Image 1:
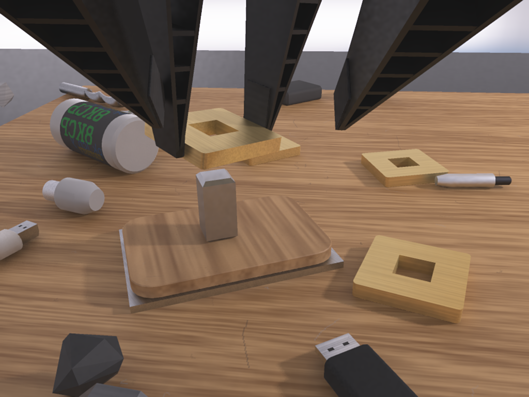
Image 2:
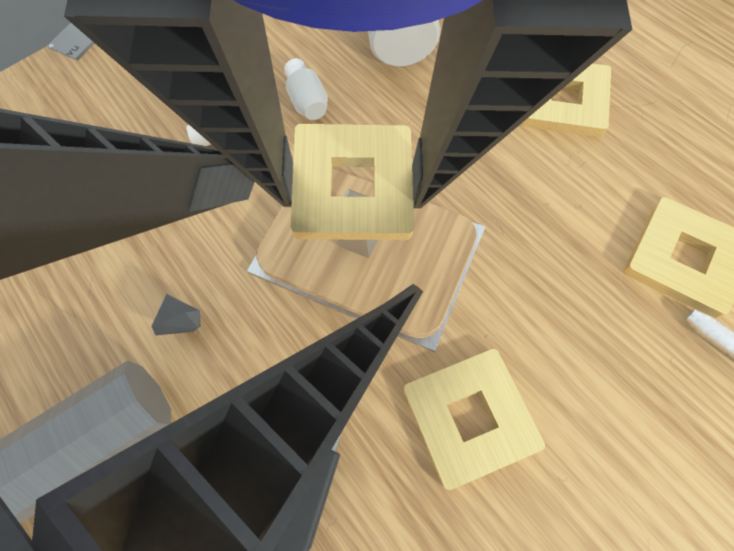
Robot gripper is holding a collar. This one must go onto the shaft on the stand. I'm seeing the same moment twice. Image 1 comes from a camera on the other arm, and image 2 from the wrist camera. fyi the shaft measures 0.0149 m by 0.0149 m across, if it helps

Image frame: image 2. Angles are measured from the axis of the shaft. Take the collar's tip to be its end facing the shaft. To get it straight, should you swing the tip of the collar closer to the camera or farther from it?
closer

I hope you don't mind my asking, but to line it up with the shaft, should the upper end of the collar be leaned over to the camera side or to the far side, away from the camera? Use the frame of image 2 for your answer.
Far side

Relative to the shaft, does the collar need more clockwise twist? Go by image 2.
Yes.

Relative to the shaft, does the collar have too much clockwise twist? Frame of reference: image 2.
No.

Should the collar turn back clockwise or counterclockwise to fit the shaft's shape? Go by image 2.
clockwise

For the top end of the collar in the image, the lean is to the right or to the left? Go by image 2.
right
